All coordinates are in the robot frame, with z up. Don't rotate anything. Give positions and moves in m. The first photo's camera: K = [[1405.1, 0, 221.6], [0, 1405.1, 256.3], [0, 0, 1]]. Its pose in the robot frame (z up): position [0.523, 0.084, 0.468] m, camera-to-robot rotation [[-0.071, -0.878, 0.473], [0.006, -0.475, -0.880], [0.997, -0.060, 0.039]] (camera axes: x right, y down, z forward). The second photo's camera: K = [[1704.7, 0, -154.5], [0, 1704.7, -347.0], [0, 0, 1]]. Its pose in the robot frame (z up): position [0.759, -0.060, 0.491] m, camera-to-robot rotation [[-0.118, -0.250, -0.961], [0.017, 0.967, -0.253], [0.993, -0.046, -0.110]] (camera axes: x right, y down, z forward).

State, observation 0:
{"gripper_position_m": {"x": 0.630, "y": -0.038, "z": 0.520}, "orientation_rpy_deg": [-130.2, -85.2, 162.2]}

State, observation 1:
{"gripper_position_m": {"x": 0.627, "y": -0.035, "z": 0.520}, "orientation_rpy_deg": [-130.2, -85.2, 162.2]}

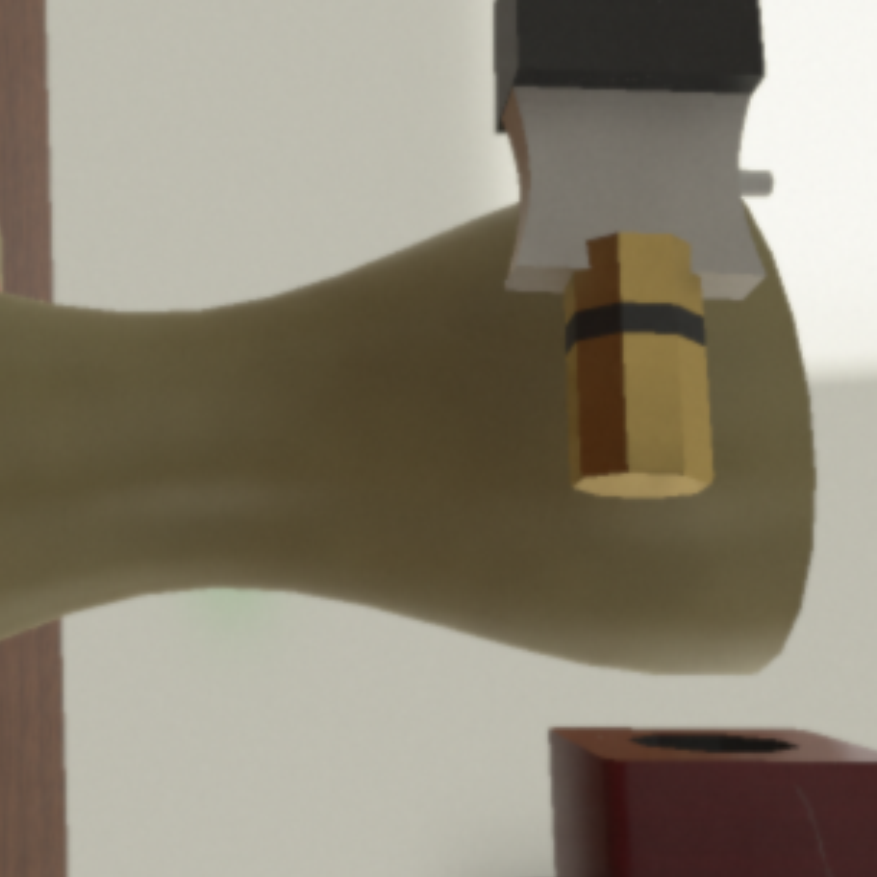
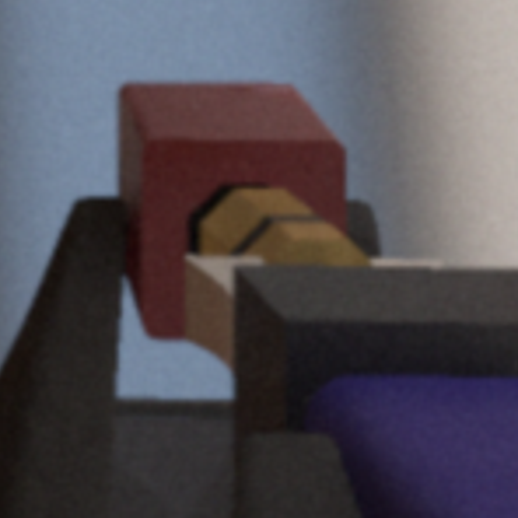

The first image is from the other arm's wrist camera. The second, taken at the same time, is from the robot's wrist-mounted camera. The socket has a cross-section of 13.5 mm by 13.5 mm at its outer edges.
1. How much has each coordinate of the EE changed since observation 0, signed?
{"x": -0.003, "y": 0.003, "z": 0.000}
